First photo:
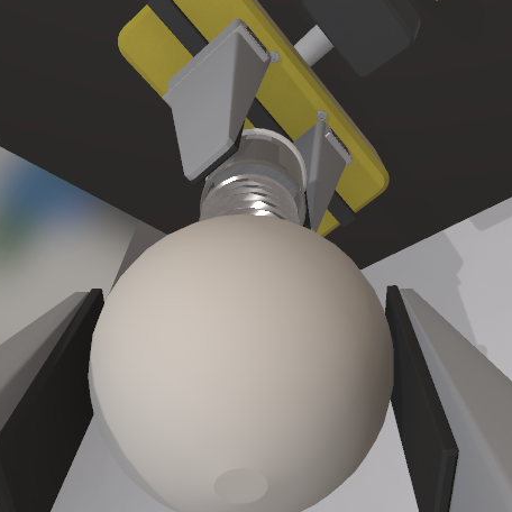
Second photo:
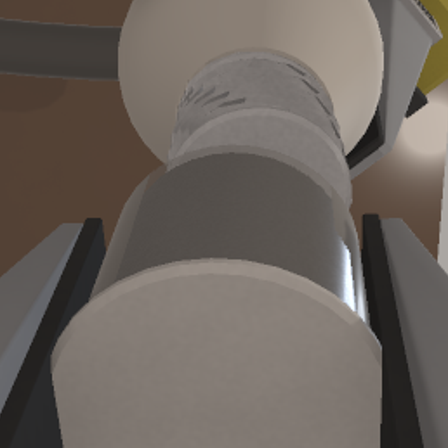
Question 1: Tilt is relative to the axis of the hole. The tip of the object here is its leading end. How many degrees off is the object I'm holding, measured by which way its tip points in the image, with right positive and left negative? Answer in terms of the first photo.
-2°
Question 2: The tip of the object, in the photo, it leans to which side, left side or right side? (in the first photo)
left
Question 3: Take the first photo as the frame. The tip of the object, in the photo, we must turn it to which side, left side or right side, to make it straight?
right
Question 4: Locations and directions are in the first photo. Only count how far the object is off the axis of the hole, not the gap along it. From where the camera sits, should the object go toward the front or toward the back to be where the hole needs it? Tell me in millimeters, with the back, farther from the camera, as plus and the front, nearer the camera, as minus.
+3.1 mm
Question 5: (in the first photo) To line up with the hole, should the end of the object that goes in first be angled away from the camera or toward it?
away
